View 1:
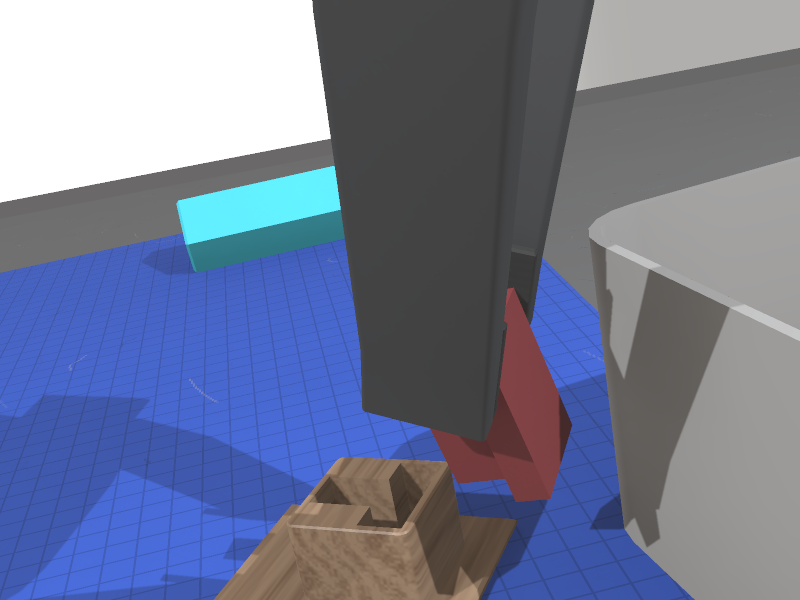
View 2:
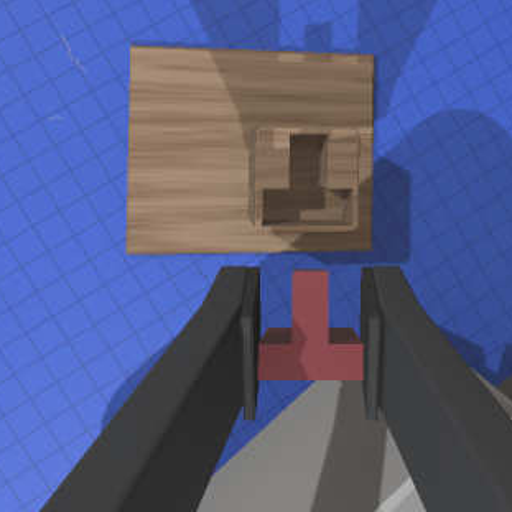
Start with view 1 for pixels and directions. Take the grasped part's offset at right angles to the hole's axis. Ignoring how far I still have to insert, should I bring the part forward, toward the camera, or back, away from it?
I should bring it back.

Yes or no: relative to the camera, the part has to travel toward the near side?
No

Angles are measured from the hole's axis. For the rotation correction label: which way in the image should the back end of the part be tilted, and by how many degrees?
Right, 14°

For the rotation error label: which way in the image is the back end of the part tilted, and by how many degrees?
Left, 14°

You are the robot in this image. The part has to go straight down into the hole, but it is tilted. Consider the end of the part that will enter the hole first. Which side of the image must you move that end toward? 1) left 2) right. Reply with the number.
1

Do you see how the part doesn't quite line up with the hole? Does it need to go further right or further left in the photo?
It needs to go further left.

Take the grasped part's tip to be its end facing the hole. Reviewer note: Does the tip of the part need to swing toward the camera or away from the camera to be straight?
The tip needs to swing 5° toward the camera.

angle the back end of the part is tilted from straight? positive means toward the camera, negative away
+5°
